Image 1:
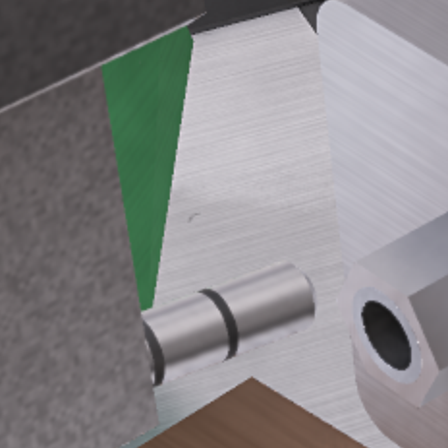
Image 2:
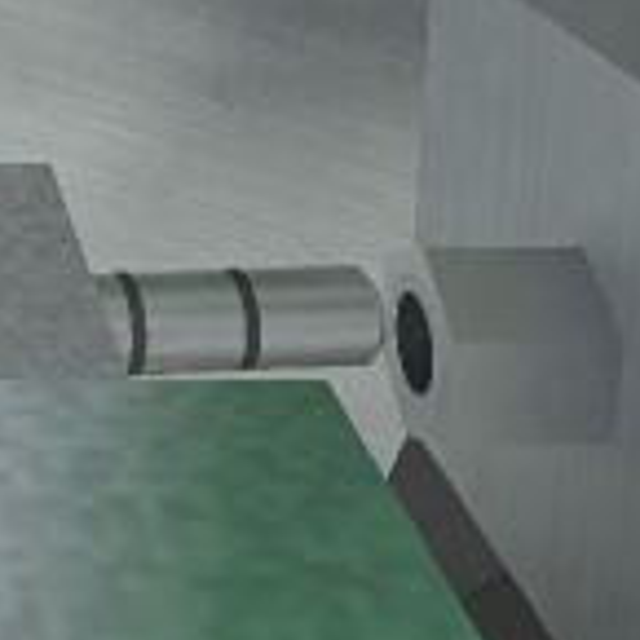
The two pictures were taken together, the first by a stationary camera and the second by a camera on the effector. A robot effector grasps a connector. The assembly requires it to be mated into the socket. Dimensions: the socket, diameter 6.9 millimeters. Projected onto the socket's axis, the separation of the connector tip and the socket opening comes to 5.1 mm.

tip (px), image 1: (302, 292)
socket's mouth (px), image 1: (386, 335)
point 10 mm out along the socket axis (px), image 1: (298, 385)
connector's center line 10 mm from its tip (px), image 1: (207, 327)
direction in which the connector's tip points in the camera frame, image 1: [0.70, -0.34, 0.62]
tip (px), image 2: (370, 313)
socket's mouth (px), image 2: (414, 342)
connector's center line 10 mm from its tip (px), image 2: (225, 319)
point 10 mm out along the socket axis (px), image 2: (270, 342)
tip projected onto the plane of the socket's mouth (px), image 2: (447, 313)
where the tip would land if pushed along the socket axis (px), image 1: (347, 267)
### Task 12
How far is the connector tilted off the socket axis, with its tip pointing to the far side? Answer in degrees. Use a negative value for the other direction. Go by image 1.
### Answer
+4
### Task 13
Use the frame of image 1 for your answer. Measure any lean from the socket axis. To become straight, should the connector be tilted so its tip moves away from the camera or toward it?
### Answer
It should be tilted so its tip moves toward the camera.
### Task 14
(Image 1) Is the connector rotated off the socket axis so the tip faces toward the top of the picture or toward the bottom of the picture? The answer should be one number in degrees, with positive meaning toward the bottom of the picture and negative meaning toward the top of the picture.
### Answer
+7
